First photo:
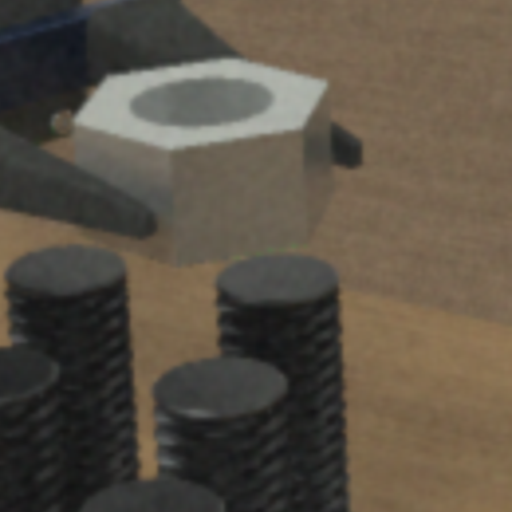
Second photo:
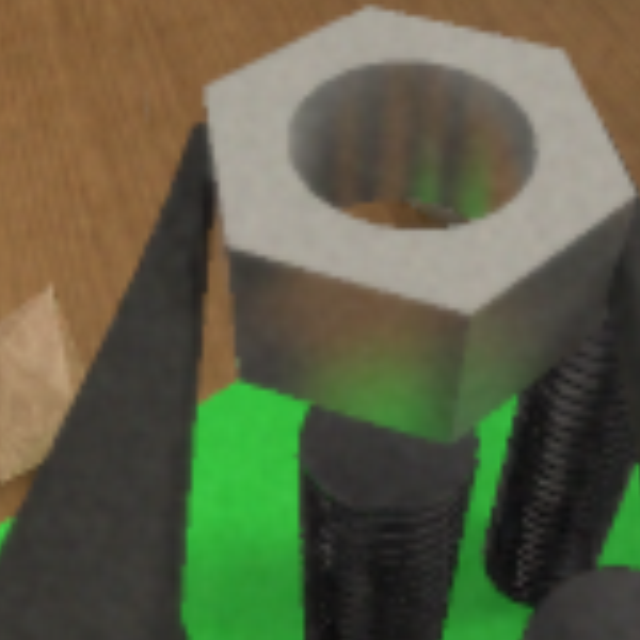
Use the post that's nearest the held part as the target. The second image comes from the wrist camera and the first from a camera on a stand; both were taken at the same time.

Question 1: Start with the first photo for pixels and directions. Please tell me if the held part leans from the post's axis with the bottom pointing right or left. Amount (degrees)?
0.3 degrees right

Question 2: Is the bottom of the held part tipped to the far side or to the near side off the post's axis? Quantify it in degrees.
0.2 degrees to the near side
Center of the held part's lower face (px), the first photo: [209, 216]
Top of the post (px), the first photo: [218, 383]
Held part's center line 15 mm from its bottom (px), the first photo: [203, 132]
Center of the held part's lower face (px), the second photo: [402, 278]
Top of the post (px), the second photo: [389, 435]
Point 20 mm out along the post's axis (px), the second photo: [397, 338]
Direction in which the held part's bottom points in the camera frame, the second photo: [0.00, 0.76, 0.65]
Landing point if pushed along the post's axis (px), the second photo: [389, 435]
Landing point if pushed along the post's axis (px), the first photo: [219, 383]
